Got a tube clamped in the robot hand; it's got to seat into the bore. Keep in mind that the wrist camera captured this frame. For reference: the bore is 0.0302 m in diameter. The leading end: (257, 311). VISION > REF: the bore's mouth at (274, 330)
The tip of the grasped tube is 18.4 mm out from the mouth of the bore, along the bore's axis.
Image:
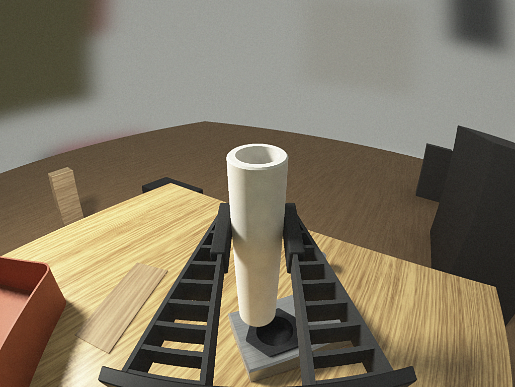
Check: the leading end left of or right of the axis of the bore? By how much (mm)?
13 mm left
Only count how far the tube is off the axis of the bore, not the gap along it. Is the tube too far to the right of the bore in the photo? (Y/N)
N
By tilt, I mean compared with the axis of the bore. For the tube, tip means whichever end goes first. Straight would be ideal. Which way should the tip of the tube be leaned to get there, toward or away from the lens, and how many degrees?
Toward the lens, 7°
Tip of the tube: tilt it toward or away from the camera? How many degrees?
Toward, 7°
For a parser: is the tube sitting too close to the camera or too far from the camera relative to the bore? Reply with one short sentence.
It is too far from the camera.
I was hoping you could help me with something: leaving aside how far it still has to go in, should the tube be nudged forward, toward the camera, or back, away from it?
forward
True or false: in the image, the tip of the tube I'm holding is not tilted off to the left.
False
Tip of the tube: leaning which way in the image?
Left
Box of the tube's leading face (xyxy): [239, 296, 275, 326]
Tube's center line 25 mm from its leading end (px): (257, 293)
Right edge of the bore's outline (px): (293, 328)
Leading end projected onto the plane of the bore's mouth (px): (258, 324)
